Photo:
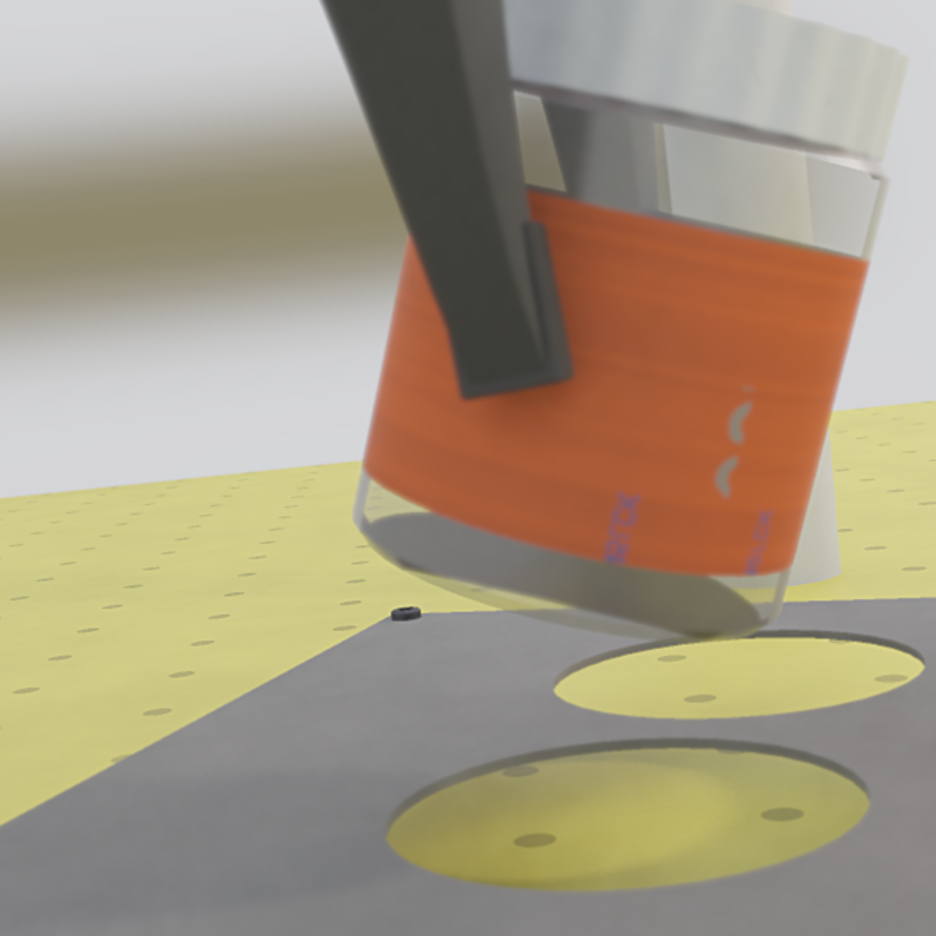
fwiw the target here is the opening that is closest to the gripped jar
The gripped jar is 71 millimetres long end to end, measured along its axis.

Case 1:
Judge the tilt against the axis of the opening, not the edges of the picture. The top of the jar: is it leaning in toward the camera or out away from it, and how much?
In toward the camera, 4.4 degrees

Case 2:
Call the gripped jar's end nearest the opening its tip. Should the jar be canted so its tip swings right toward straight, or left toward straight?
Right

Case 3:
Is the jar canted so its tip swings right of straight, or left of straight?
Left

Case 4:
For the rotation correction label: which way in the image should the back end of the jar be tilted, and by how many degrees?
Left, 18.0°

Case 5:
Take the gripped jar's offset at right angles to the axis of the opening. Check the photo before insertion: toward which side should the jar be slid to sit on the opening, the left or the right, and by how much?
The right, 5 mm
